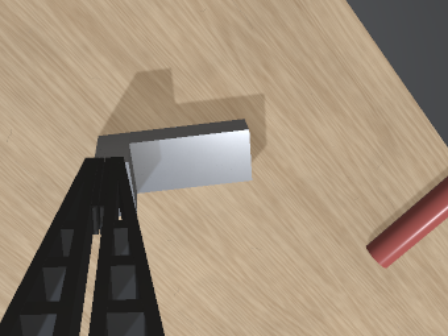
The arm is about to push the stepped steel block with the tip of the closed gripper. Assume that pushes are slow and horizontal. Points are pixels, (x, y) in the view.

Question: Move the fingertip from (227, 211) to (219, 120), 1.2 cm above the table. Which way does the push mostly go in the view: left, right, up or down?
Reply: up

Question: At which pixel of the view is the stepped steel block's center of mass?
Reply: (161, 163)

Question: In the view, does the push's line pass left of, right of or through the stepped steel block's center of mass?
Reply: Right of it

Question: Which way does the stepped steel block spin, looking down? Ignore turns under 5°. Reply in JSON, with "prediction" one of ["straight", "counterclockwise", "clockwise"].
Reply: {"prediction": "counterclockwise"}
